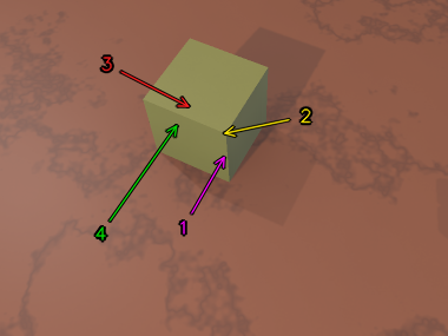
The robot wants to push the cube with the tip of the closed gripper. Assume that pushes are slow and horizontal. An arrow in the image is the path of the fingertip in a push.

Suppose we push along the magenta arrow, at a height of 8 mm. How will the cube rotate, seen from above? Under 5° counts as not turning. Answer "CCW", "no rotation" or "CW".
CCW
